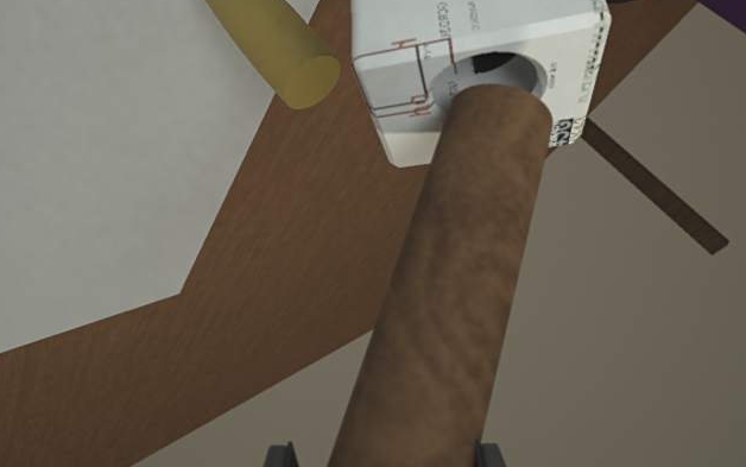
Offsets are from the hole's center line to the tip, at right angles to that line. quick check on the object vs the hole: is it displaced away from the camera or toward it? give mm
away from the camera, 4.6 mm
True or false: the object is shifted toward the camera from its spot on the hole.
False
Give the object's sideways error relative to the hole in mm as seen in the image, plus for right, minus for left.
+2.4 mm
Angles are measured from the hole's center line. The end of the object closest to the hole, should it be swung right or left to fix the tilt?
It should be swung left.
